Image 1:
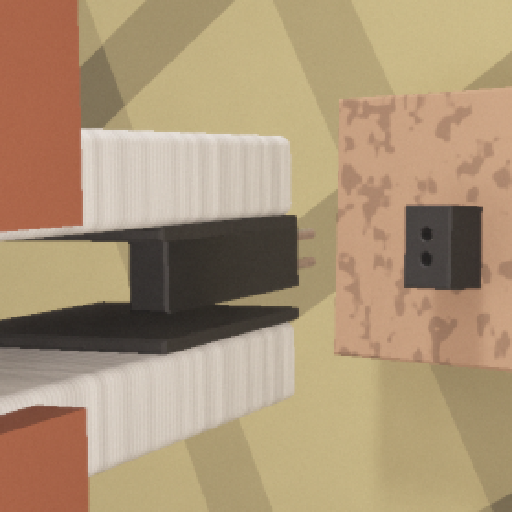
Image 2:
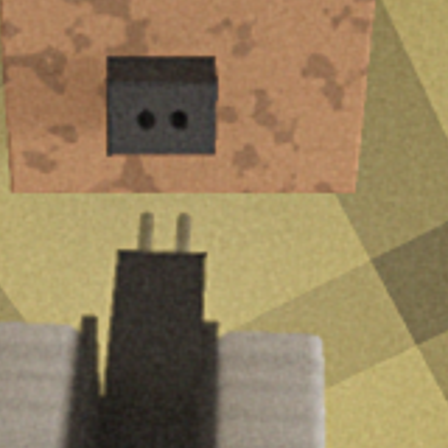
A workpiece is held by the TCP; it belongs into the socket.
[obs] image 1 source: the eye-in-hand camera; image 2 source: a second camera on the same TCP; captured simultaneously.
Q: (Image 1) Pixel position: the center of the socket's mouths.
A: [425, 246]

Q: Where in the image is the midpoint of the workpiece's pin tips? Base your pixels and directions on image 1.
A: [310, 247]

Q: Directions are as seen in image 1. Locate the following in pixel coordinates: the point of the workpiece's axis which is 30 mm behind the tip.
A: [161, 270]

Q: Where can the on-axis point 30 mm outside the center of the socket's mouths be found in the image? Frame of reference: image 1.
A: [271, 247]

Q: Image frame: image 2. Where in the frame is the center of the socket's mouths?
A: [161, 120]

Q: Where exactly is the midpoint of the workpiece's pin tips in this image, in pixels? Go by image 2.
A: [165, 218]

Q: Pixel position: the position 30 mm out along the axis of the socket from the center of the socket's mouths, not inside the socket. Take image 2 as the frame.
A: [168, 251]

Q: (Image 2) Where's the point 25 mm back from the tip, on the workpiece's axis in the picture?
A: [150, 419]

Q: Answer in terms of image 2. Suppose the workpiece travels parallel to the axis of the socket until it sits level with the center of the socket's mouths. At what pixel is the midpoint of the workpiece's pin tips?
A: [161, 120]

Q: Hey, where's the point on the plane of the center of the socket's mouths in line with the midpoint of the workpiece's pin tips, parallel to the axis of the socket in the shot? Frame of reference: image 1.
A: [425, 247]

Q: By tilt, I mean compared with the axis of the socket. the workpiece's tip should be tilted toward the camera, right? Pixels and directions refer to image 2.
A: no

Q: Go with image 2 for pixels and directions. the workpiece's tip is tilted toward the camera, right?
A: yes

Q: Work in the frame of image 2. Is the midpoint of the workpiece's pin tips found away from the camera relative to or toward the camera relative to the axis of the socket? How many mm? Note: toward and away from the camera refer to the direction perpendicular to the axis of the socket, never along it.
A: 0 mm

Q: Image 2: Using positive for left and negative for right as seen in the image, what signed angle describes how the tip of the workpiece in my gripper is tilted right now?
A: -5°

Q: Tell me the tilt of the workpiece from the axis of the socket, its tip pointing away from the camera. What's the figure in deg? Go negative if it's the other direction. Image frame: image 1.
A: 14
